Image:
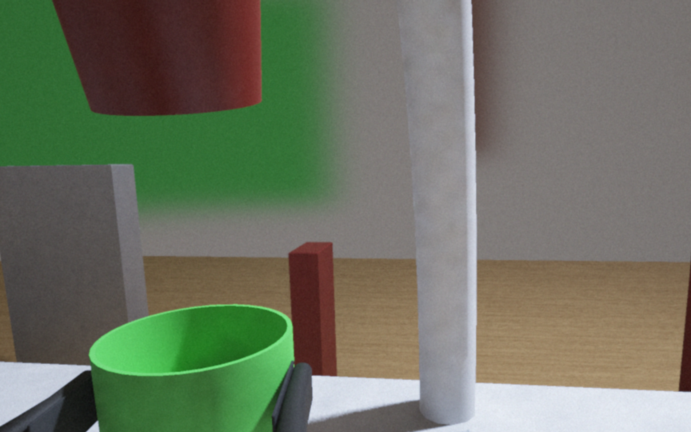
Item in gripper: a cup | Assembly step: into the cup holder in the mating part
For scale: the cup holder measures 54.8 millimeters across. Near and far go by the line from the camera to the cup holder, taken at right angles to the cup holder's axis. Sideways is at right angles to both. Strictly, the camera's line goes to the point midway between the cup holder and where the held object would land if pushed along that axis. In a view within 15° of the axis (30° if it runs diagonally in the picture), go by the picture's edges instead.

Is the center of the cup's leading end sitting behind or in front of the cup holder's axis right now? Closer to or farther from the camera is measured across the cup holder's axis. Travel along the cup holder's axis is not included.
in front
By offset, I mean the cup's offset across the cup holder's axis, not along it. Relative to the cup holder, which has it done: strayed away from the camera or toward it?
toward
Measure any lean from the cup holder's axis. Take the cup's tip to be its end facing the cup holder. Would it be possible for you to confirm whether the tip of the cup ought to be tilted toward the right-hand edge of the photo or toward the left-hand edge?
It ought to be tilted toward the left-hand edge.
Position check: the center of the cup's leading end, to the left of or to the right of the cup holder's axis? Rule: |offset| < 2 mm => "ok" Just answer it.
ok
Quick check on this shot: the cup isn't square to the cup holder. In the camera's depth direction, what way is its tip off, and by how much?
Away from the camera, 12°
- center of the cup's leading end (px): [180, 103]
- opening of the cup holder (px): [197, 333]
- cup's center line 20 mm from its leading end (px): [166, 21]
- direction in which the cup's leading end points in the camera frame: [0.01, 0.92, 0.40]
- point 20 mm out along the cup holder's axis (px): [191, 270]
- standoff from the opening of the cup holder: 68 mm
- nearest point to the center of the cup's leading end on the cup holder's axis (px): [177, 107]
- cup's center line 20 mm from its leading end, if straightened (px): [173, 23]
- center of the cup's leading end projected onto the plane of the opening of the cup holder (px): [201, 344]
